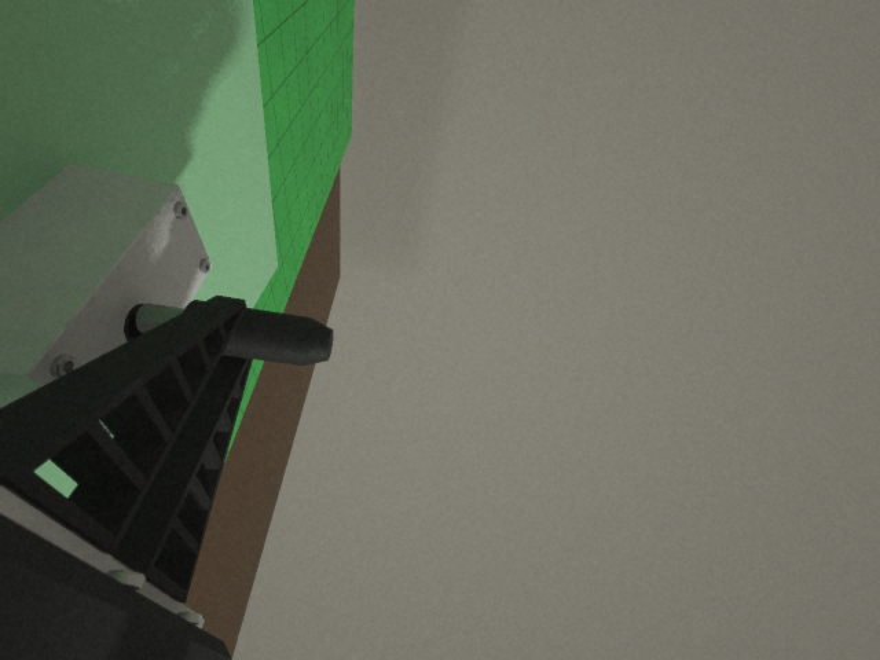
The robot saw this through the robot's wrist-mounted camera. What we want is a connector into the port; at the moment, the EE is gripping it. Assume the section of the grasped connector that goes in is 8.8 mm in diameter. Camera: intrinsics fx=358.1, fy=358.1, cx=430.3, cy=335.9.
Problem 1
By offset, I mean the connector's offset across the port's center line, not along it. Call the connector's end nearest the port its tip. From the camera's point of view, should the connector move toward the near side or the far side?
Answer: Toward the far side.
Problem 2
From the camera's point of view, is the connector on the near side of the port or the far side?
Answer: The near side.
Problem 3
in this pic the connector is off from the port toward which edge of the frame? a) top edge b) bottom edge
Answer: a
